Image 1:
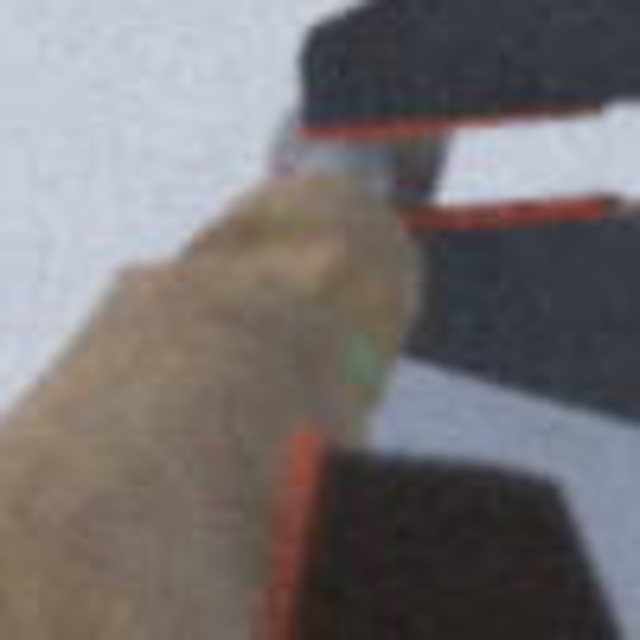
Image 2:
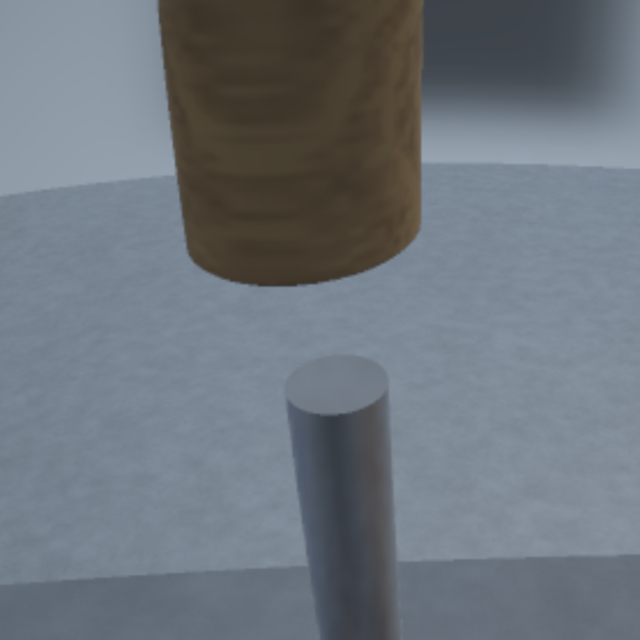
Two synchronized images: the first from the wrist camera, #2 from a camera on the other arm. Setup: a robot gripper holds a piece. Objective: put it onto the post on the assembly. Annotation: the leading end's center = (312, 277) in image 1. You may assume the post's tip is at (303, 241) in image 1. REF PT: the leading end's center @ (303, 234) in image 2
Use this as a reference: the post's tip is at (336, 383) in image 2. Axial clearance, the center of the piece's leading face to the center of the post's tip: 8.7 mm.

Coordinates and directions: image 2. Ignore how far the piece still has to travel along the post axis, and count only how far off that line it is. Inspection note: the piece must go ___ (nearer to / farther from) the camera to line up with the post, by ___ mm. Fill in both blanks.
Farther from, 0.8 mm

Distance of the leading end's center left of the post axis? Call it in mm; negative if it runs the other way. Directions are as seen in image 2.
1.0

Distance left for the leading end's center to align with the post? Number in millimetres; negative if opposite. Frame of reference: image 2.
-1.0
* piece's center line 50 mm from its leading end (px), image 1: (152, 515)
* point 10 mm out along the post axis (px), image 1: (286, 267)
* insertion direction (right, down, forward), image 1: [-0.06, -0.12, 0.99]
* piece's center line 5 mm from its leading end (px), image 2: (296, 128)
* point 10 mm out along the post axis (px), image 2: (324, 199)
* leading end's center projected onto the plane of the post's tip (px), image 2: (317, 394)
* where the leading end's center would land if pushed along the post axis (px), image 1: (325, 254)

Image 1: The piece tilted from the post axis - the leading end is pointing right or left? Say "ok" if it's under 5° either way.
ok

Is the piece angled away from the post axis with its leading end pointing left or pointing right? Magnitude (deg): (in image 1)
right, 1°
